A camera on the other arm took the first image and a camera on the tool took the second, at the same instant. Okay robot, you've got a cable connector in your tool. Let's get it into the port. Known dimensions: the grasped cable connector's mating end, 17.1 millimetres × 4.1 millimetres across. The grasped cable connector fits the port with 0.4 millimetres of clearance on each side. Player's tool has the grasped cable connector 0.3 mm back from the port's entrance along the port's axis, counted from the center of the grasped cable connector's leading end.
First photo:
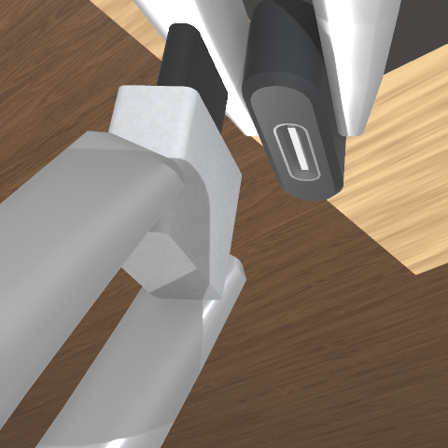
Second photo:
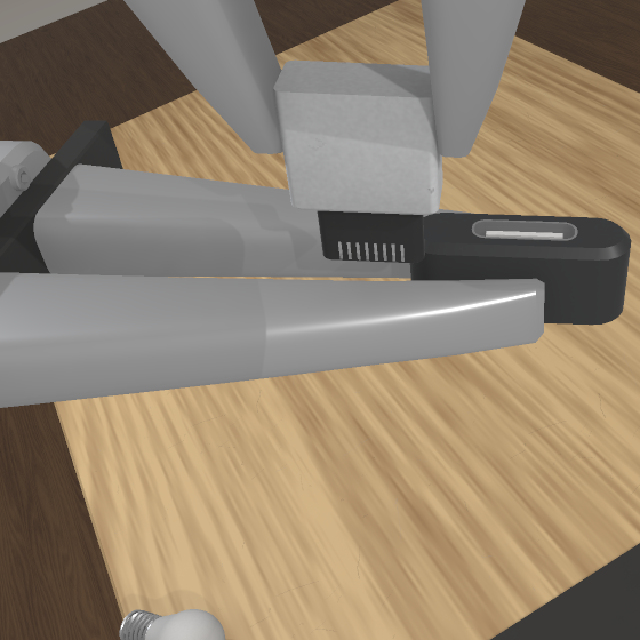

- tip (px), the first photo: [200, 62]
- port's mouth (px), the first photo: [298, 153]
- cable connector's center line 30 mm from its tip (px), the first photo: [163, 253]
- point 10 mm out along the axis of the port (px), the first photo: [293, 204]
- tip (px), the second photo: [374, 254]
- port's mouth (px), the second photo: [524, 230]
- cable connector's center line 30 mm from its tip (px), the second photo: [359, 92]
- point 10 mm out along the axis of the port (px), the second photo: [526, 180]
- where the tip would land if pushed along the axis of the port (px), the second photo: [374, 256]
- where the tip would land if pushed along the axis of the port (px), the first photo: [201, 60]
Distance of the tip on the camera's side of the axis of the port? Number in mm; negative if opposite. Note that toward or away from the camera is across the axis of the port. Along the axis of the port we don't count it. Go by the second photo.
+6.7
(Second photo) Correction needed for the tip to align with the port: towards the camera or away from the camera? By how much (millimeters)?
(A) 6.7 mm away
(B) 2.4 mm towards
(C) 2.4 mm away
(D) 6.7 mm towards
A
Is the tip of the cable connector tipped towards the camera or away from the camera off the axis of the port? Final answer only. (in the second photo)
away
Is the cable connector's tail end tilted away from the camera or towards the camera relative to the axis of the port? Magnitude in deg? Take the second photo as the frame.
towards, 2.2°
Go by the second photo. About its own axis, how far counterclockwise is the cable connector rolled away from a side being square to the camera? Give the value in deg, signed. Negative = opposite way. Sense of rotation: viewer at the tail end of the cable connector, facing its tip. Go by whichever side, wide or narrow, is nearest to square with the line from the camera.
-11.1
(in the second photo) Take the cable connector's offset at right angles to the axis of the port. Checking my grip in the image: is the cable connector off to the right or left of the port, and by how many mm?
Left, 26.0 mm
